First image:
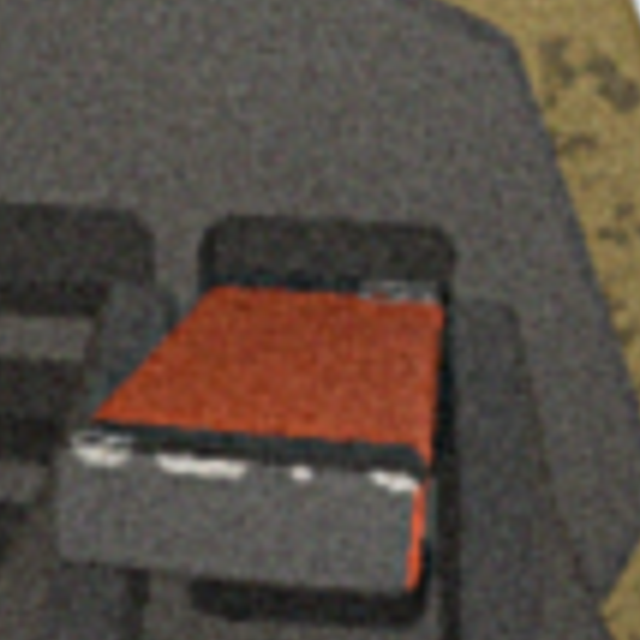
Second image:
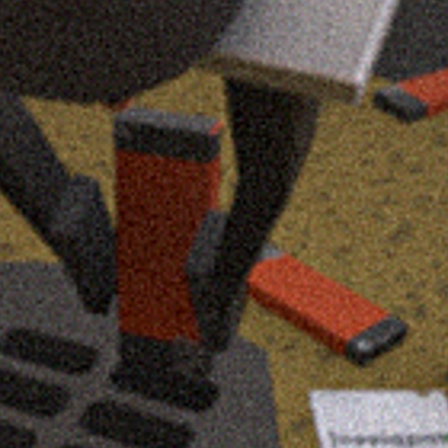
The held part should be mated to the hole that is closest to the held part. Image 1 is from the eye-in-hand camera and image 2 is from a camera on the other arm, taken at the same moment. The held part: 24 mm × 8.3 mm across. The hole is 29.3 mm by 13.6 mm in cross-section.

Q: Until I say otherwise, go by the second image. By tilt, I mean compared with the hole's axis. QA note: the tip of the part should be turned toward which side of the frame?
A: Left
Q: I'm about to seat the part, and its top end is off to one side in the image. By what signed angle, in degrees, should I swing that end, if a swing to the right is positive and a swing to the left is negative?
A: 3°
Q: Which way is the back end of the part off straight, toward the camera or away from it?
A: Away from the camera, by 3°.
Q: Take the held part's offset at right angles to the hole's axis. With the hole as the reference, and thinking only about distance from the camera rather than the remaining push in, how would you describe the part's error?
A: Closer to the camera than the target
